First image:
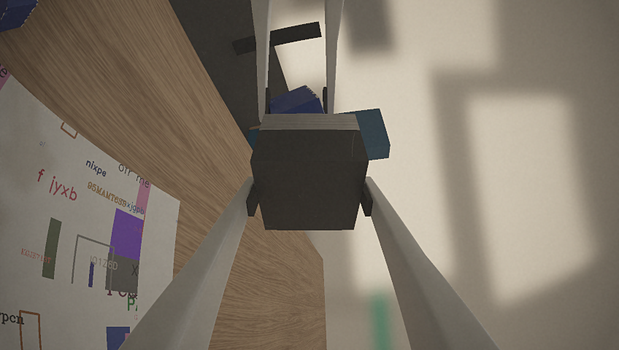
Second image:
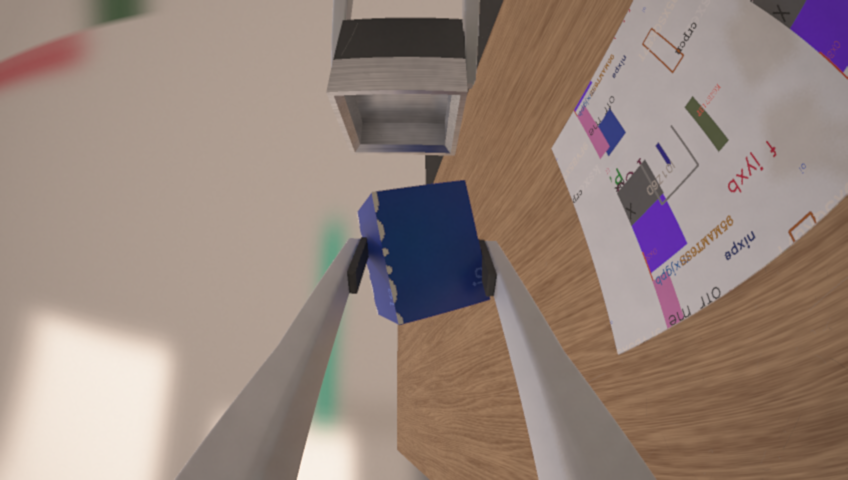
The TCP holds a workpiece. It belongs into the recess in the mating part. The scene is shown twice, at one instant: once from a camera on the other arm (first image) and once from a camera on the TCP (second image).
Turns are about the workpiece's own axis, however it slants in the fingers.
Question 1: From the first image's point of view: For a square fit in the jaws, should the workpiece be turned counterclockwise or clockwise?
clockwise
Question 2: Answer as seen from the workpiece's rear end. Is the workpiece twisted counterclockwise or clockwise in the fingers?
clockwise
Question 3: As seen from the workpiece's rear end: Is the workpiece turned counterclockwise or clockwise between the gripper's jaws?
clockwise
